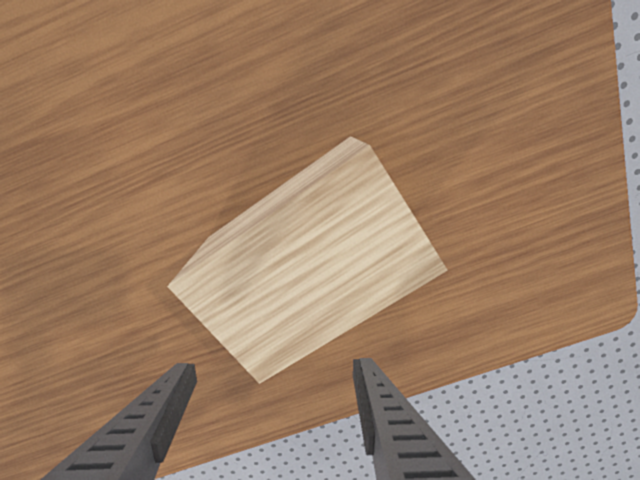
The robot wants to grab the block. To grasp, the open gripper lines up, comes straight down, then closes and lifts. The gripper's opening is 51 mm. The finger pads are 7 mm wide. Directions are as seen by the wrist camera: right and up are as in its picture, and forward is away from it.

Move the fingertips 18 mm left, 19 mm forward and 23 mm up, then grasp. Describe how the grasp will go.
A finger hits the block on the way in.
